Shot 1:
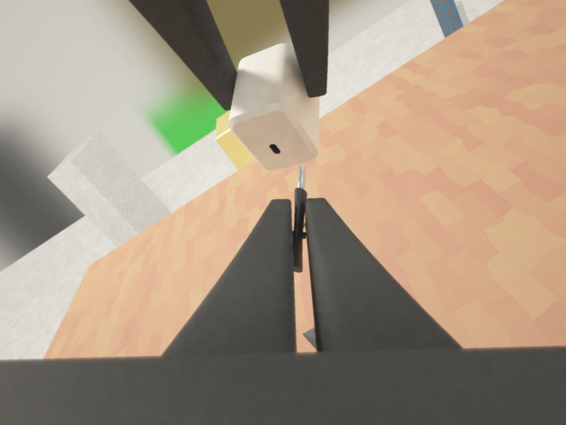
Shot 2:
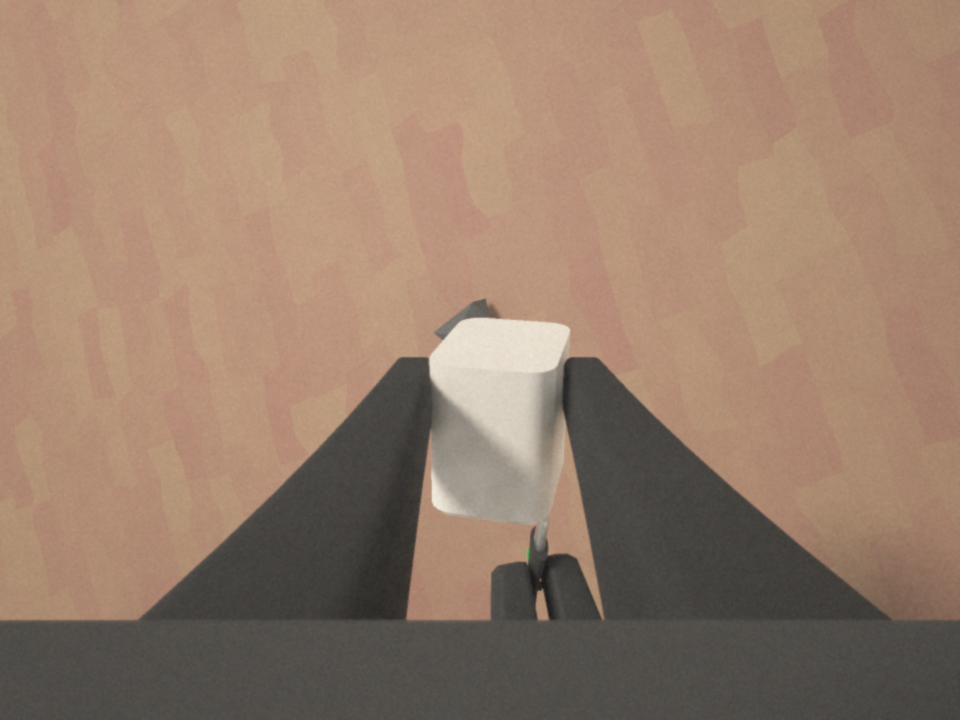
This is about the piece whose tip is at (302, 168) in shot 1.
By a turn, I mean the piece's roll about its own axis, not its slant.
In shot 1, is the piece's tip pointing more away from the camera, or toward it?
Away

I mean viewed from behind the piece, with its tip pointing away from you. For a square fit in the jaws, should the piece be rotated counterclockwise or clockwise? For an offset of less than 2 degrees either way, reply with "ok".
Clockwise

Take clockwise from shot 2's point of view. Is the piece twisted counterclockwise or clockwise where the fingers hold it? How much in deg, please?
Clockwise, 10 degrees

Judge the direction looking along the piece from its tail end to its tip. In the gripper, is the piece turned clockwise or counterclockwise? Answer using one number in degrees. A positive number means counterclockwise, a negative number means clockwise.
+10
